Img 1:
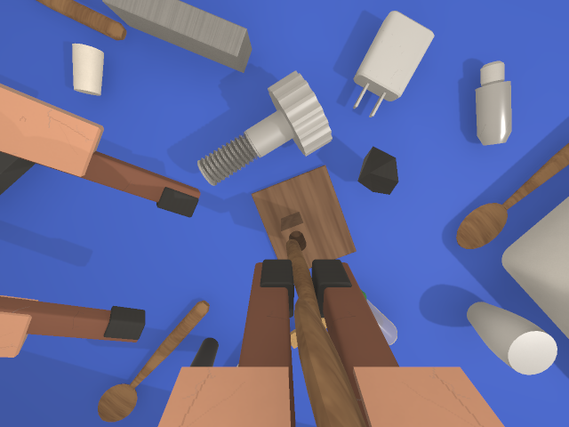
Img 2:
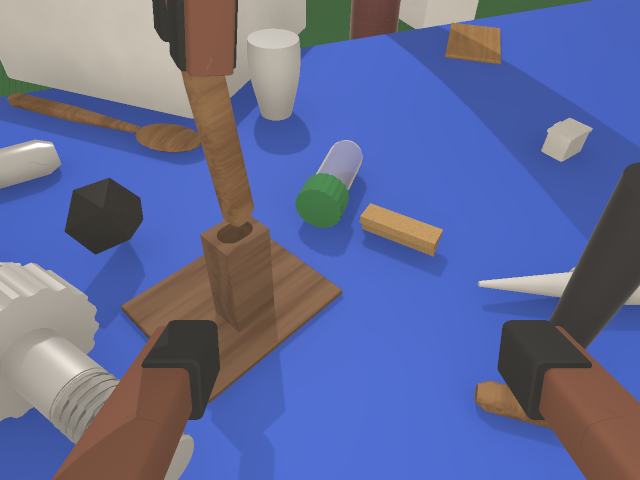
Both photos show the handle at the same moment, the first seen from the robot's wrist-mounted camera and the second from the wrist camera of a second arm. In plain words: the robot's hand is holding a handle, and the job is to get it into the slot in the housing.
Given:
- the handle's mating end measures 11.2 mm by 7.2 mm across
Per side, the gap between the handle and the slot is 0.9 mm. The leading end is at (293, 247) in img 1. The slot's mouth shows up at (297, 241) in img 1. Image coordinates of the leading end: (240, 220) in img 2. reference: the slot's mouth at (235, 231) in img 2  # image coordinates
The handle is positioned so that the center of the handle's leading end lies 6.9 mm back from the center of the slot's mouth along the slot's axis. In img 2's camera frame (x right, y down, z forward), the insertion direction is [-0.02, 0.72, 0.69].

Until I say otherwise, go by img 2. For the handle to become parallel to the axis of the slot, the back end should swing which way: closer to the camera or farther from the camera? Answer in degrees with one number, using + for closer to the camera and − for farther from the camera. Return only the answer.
-1

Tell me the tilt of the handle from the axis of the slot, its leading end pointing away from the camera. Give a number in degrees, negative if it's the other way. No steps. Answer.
1

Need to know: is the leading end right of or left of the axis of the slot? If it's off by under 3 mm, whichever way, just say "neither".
neither

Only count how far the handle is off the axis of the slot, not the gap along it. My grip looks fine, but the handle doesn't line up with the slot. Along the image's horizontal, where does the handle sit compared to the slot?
To the right of it.

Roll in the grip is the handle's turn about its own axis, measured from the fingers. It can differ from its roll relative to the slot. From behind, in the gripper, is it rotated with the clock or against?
against

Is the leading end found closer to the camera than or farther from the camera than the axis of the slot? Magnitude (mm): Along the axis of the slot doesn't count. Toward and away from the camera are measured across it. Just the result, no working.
Closer, 2 mm

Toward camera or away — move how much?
2 mm away from the camera.

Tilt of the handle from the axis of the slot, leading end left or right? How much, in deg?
Right, 6 degrees

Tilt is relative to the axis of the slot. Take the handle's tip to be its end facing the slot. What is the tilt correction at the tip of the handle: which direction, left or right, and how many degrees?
Left, 6°
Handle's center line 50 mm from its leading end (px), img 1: (299, 271)
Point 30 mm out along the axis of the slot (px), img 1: (301, 257)
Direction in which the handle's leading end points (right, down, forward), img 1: [0.00, -0.06, 1.00]
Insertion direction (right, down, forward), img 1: [0.01, -0.16, 0.99]
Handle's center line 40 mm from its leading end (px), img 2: (213, 112)
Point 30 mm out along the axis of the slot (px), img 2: (225, 158)
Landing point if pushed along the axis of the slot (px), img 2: (242, 235)
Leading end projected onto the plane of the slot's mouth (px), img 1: (292, 244)

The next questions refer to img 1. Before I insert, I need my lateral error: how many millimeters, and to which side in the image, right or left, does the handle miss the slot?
3 mm, left

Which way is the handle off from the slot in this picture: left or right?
left
